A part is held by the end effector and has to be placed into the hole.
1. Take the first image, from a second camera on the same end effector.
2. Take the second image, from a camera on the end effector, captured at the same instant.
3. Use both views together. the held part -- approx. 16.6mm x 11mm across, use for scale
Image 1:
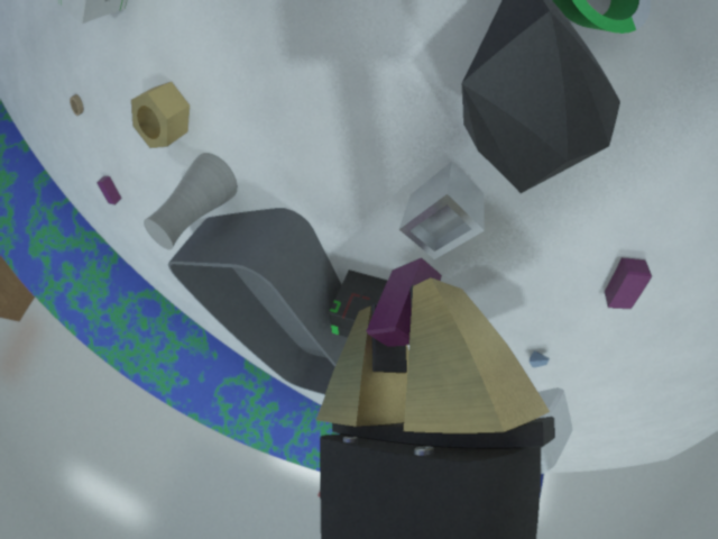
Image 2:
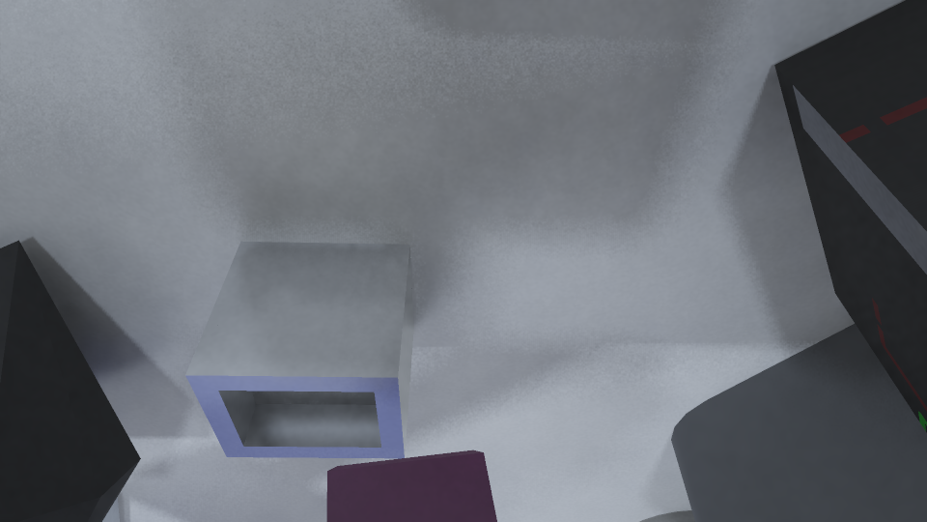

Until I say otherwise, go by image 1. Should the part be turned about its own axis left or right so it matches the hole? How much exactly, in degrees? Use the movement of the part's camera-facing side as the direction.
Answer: left, 1°
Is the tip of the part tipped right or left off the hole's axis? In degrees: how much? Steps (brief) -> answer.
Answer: Tip at (417, 270)
20 mm back along its center line: (399, 316)
If it were straight, that would be at (405, 315)
The difference has a component of 5.0 px left
At about 2.96 px/mm, that's 5.0 / 2.96 = 1.7 mm
Its rear end leans asin(1.7 / 20) = 5° that way, so its tip points right
Answer: right, 5°
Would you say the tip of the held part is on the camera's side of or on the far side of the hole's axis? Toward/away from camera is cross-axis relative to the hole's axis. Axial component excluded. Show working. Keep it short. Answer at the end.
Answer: Image 1: tip at (417, 270), hole at (440, 229)
Image 2: tip at (407, 478), hole at (305, 420)
Let g be the gap along the axis, d the offset away from image 1's camera, and s the offset to the right in image 1
s ≈ -5.2 mm
In image 1 it looks 16.4 mm out along the axis: 0.65 g + 0.76 d + 0.03 s = 16.4
In image 2 it looks 4.5 mm out along the axis: 0.86 g - 0.4 d - 0.31 s = 4.5
Solving: g = 9.7 mm, d = 13.5 mm
Answer: far side
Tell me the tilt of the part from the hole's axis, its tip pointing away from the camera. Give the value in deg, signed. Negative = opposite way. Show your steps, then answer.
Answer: If it were straight, the part would be seen about 50° from end-on
It's seen about 57° from end-on
Its rear end leans 57 - 50 = 7° away from the camera, so its tip points towards the camera
Answer: -7
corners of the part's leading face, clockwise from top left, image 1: (396, 268), (422, 257), (439, 272), (412, 281)
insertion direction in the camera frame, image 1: [0.31, -0.74, 0.60]
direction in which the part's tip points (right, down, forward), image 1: [0.39, -0.79, 0.48]
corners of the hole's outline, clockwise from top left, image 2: (218, 390), (374, 392), (381, 447), (243, 446)
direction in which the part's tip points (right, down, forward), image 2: [-0.16, -0.68, 0.72]
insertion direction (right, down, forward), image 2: [-0.01, -0.68, 0.73]
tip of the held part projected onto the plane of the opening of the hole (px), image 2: (411, 405)
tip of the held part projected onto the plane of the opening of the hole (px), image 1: (421, 252)
